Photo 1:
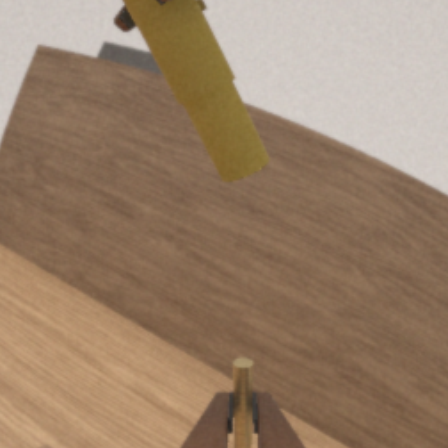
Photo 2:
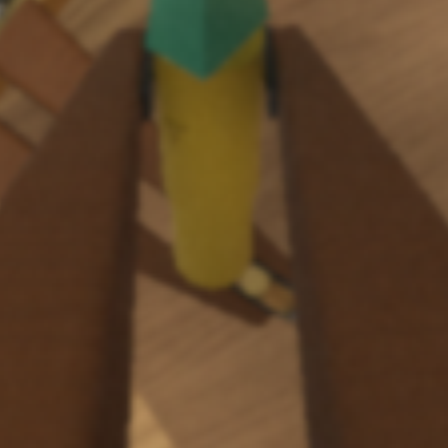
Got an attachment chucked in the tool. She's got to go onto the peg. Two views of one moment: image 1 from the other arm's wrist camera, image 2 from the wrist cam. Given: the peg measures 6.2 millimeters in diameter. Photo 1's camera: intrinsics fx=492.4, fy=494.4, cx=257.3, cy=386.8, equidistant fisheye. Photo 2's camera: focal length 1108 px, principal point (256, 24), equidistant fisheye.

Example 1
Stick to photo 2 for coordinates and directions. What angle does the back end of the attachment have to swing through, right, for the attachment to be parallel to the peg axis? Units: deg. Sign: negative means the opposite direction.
-9
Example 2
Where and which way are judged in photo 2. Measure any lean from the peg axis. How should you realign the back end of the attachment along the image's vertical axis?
Tilt it down
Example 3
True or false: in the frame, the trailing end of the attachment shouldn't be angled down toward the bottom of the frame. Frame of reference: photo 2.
False
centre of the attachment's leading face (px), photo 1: (246, 170)
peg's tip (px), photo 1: (243, 362)
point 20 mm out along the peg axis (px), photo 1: (243, 302)
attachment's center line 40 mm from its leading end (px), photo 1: (178, 36)
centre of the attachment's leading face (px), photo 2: (213, 255)
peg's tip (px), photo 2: (254, 281)
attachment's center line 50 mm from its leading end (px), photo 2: (209, 72)
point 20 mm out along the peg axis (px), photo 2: (240, 271)
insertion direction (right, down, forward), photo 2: [0.15, 0.32, 0.93]
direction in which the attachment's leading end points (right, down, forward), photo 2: [-0.02, 0.68, 0.73]
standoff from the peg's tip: 57.8 mm
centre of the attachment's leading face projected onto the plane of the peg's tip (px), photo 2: (259, 286)
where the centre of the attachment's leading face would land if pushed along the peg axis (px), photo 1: (244, 360)
